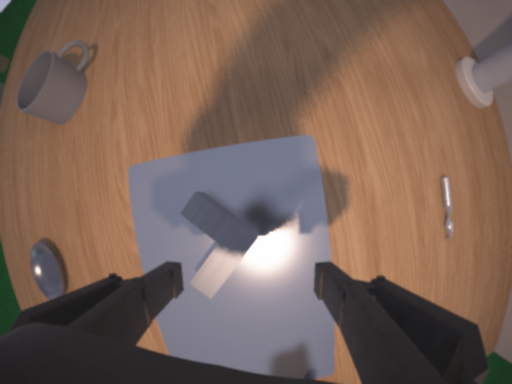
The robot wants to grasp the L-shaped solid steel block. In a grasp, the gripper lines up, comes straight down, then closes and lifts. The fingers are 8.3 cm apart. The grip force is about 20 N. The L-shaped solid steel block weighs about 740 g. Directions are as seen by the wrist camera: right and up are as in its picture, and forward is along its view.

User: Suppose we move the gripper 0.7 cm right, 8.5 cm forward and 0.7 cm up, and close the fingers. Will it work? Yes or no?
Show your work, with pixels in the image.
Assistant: Open fingertips: (216, 239) and (300, 238)
Their height above the table: 1.2 cm
Way in: a finger hits the L-shaped solid steel block at (211, 233).
Answer: No

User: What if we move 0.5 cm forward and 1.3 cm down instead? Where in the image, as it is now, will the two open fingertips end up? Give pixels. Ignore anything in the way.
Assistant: (186, 290) and (310, 291)

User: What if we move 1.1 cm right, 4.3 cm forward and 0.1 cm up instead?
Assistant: (212, 257) and (314, 256)

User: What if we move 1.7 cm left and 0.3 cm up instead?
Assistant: (158, 269) and (287, 273)

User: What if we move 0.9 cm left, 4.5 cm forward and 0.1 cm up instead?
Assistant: (189, 255) and (289, 256)

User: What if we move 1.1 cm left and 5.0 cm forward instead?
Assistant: (188, 254) and (285, 255)

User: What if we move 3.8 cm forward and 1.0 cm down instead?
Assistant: (198, 271) and (301, 271)

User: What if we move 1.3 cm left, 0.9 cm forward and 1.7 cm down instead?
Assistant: (171, 292) and (290, 296)

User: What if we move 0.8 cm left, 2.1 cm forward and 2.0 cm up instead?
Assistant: (179, 238) and (296, 239)
